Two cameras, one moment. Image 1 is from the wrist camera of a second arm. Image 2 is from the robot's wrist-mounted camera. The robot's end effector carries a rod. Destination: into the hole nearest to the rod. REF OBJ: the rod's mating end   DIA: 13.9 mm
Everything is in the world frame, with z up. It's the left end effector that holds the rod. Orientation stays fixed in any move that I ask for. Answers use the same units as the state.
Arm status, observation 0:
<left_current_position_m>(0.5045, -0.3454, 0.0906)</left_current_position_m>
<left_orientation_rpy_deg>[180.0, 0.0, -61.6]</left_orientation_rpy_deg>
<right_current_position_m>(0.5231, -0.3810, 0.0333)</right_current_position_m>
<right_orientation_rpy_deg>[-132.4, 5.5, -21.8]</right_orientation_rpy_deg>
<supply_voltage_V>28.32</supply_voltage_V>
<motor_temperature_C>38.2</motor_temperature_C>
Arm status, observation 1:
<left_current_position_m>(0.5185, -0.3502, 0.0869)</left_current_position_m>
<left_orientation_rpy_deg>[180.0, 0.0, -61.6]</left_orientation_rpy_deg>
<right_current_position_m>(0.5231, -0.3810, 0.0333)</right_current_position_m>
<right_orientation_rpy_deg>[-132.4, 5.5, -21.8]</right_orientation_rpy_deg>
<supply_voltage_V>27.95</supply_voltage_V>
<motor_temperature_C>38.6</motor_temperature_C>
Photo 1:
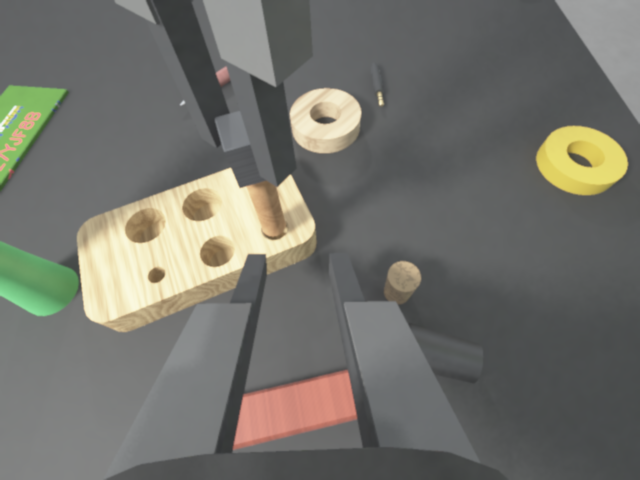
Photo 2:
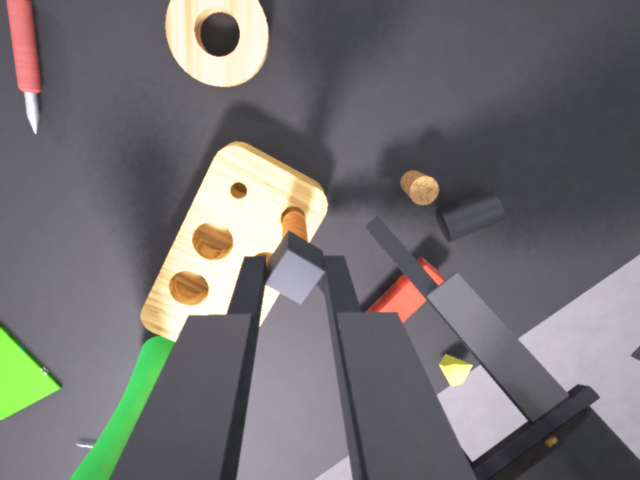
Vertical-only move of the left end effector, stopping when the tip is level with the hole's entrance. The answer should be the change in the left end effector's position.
(0.0000, 0.0000, -0.0054)
